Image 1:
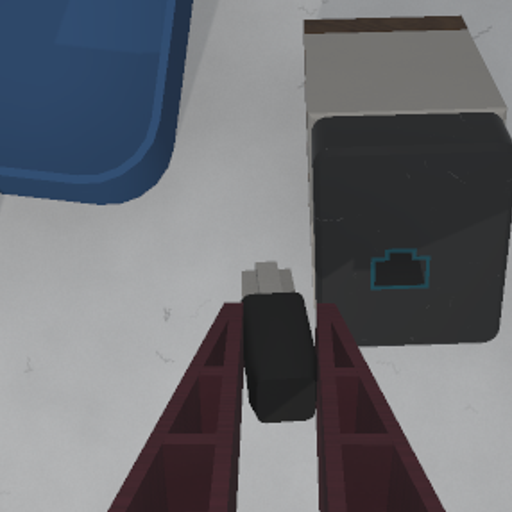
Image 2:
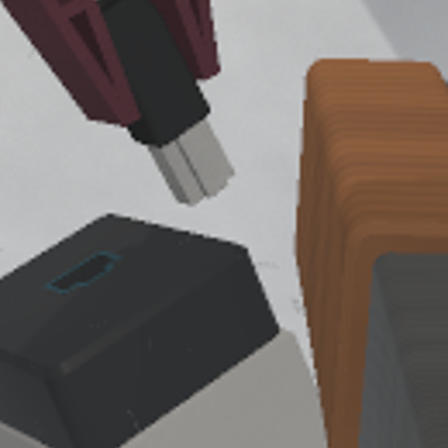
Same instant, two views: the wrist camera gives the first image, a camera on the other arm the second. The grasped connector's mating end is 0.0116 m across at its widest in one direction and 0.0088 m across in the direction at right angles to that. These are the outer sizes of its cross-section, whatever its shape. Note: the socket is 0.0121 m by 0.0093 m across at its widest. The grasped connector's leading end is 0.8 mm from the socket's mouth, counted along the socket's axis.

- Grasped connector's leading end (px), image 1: (265, 281)
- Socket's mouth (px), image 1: (400, 273)
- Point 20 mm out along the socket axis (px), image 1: (409, 321)
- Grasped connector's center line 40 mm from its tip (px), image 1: (283, 386)
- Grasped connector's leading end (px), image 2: (206, 188)
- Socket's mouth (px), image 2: (82, 272)
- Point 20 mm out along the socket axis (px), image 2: (43, 181)
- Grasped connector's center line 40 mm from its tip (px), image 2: (116, 21)
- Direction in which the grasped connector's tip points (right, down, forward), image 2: [0.44, 0.86, 0.26]
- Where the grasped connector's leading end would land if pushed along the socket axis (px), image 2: (208, 191)
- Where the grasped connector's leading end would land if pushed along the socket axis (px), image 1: (266, 279)

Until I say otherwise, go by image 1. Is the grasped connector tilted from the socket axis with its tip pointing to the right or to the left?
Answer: Left

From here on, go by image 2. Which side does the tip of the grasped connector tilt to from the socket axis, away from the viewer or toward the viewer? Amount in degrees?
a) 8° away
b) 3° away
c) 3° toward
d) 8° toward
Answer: b

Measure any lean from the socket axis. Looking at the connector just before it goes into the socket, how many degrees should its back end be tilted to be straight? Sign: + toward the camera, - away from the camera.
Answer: -3°
